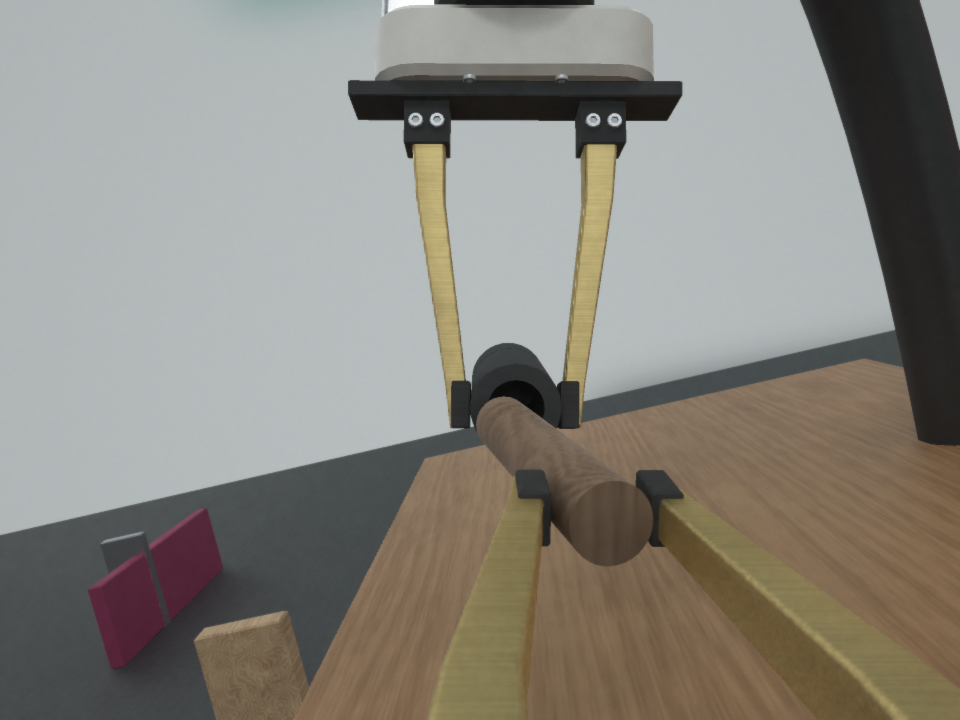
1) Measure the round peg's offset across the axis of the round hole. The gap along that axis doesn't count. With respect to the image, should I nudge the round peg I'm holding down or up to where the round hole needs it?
up
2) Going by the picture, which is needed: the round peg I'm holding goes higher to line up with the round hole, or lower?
higher
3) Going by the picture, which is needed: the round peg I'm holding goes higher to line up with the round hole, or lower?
higher
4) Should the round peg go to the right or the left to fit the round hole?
It should go to the right.
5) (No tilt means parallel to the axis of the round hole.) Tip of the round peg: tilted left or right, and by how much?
Left by 11°
